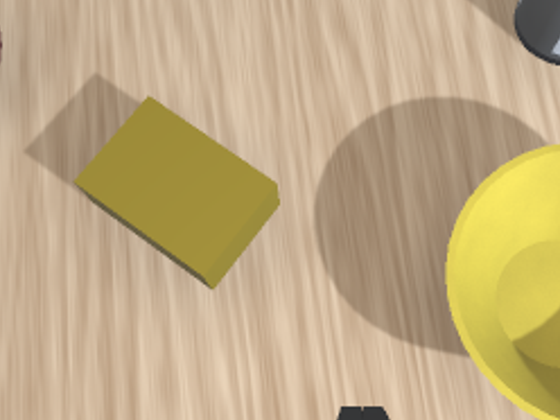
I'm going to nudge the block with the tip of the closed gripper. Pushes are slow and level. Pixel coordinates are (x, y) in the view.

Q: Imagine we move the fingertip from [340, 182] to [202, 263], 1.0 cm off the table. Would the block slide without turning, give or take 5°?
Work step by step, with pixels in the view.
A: In the view, it goes mostly left.
The center of mass is at [180, 193].
The push's line passes below the center of mass.
Pushing left, below the center of mass, turns it clockwise.
Answer: No
